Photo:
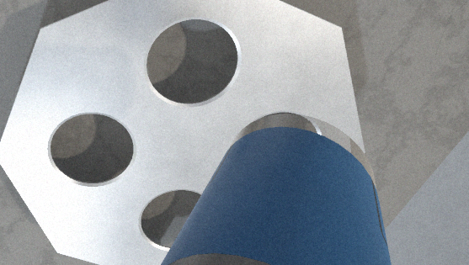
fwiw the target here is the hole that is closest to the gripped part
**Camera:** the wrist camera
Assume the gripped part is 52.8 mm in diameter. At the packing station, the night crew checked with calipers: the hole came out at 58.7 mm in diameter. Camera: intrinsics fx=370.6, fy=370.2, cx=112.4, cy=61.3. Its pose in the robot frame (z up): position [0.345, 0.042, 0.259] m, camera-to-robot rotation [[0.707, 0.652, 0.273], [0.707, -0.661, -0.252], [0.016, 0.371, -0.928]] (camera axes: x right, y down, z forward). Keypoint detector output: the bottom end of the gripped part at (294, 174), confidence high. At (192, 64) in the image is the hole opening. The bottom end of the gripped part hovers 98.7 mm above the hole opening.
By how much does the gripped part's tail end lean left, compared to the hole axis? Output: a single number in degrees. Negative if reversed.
30.9
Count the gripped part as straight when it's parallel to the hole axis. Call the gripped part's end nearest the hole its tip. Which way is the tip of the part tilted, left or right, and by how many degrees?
Right, 30.9 degrees
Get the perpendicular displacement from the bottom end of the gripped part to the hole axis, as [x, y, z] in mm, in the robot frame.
[-19.9, -9.0, 0.0]
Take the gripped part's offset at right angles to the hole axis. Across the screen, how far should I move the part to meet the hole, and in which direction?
20.4 mm to the left
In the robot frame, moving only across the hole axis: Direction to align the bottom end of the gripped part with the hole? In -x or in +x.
-x
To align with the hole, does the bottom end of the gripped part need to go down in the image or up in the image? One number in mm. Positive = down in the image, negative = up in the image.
-7.7
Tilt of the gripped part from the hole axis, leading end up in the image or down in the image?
Down
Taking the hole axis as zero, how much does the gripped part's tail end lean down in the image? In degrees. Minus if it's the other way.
-6.4
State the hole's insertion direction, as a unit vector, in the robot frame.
[0.00, 0.00, -1.00]
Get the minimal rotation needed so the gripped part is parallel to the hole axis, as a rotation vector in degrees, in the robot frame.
[-17, 27, 0]
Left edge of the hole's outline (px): (146, 64)
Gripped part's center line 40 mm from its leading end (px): (283, 235)
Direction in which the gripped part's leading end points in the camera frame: [0.50, -0.21, 0.84]
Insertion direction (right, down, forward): [-0.02, -0.37, 0.93]
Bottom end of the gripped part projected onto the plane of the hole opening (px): (222, 75)
